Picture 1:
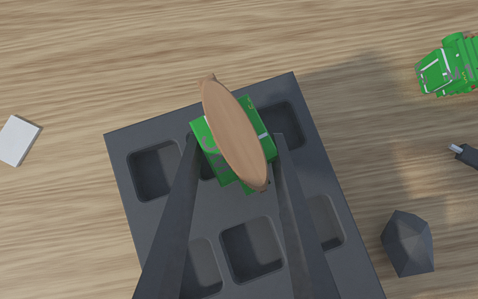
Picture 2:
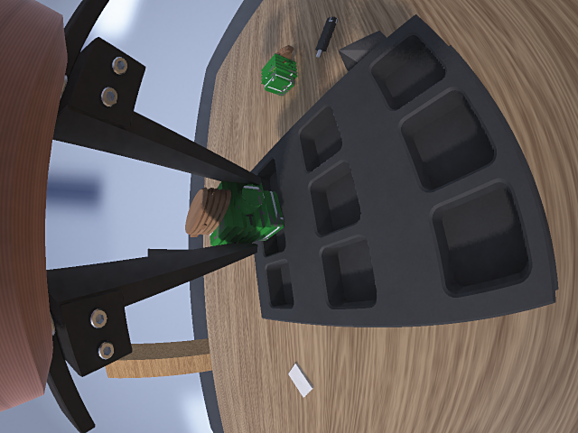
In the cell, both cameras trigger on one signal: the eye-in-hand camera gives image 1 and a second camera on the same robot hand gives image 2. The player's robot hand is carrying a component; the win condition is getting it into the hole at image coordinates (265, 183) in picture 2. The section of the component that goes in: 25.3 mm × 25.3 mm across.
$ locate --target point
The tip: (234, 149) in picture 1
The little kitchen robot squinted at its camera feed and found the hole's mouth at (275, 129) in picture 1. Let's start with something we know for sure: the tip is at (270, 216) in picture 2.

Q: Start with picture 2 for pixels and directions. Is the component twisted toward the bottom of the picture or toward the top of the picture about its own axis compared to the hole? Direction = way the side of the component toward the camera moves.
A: up
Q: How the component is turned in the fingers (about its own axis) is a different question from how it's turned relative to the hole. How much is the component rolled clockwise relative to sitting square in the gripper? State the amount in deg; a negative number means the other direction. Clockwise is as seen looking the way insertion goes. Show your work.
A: Across its tip, its midline runs from (267, 200) to (274, 234)
Square in the fingers, that would run from (271, 198) to (270, 235)
So it's rolled about 27° counterclockwise
=> -27
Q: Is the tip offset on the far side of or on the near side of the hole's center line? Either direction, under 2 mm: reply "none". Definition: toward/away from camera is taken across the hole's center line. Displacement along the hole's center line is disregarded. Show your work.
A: Picture 2: tip at (270, 216), hole at (265, 183)
Picture 1: tip at (234, 149), hole at (275, 129)
Let g be the gap along the axis, d the offset away from picture 2's camera, and s the offset downward in picture 2
s ≈ 22.0 mm
In picture 2 it looks -6.3 mm out along the axis: 0.89 g + 0.46 d - 0.04 s = -6.3
In picture 1 it looks -21.0 mm out along the axis: 0.28 g + 0.86 d - 0.42 s = -21.0
Solving: g = 1.2 mm, d = -14.1 mm
=> near side
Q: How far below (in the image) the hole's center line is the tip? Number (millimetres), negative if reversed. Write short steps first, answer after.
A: Tip at (270, 216), hole at (265, 183)
Gap along the axis ≈ 1.0 mm
Pushed straight in, it lands at (272, 217)
Its miss has a component of 32.4 px toward the bottom of the picture
Scale that way ≈ 1.47 px/mm
Offset = 32.4 / 1.47 = 22.0 mm
=> 22.0
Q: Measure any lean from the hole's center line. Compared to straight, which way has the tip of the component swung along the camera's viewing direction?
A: Away from the camera
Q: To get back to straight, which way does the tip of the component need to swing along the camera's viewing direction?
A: Toward the camera
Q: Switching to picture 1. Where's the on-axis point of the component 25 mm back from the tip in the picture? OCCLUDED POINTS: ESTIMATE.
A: (234, 142)
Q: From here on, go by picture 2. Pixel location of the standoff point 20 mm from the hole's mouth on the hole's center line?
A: (239, 180)
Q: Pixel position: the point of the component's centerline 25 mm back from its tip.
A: (235, 215)
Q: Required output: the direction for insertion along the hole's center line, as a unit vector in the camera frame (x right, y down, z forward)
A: [0.84, 0.06, 0.54]
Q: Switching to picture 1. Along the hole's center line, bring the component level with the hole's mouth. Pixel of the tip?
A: (234, 149)
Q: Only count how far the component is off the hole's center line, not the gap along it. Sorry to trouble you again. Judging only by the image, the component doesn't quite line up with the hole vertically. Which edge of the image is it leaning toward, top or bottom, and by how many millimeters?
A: Bottom, 12.1 mm
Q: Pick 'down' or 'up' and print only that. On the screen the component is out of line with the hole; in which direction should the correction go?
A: up
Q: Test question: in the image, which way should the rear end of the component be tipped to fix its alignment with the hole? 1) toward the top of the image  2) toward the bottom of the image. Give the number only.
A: 1
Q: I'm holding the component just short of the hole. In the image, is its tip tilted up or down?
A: Up
